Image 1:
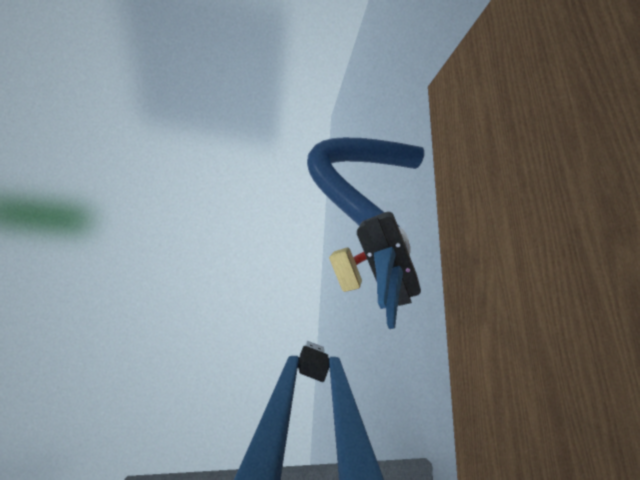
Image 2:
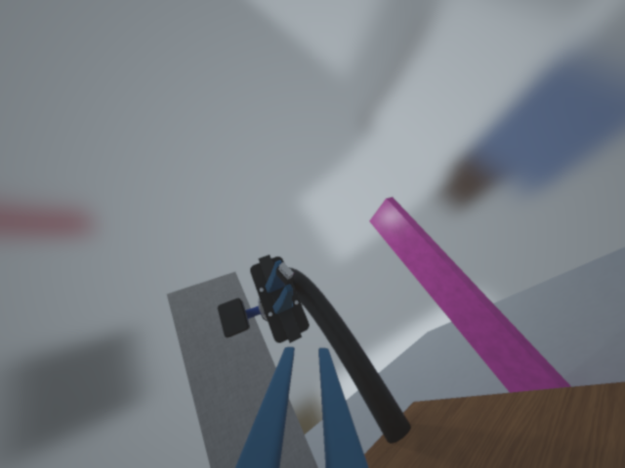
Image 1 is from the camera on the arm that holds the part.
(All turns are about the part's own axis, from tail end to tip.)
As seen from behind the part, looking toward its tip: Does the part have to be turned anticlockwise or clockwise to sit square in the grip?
Anticlockwise
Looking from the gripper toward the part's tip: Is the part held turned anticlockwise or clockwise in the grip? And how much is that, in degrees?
19.1° clockwise
